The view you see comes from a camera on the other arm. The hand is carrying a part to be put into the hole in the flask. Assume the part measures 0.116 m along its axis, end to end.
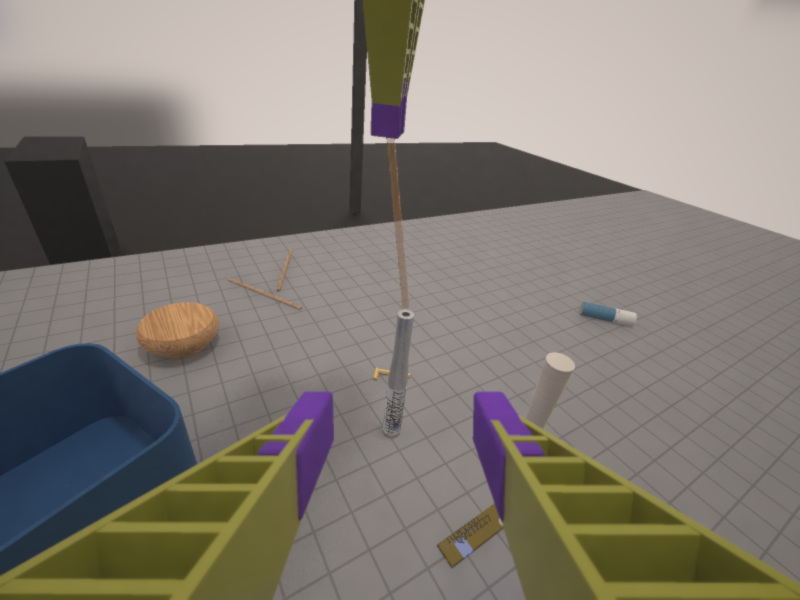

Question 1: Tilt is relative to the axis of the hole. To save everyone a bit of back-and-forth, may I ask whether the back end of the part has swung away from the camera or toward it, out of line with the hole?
Away

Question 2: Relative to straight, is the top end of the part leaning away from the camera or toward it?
It leans 3 degrees away from the camera.

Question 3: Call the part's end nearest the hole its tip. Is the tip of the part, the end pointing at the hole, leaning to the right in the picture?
Yes
